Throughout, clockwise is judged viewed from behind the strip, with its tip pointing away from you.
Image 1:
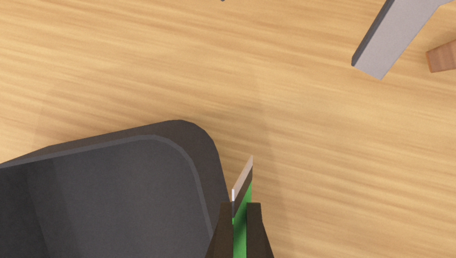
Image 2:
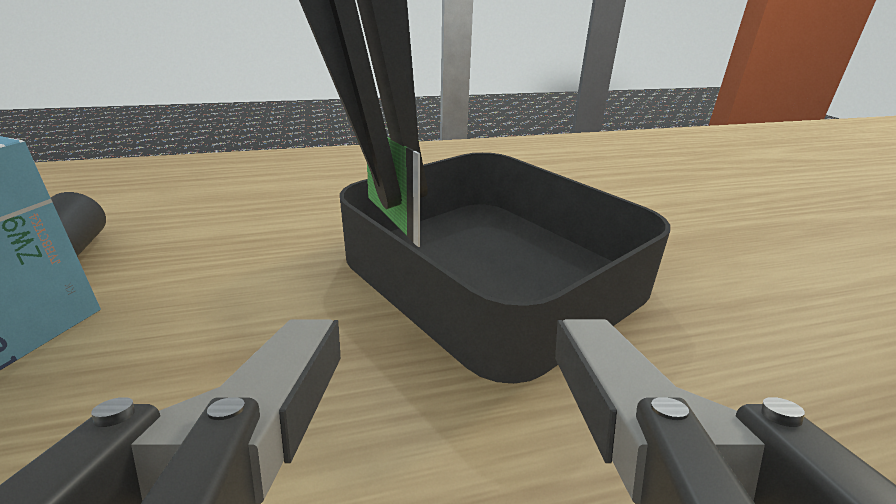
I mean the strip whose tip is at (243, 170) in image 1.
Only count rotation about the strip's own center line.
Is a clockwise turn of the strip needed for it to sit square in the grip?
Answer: yes
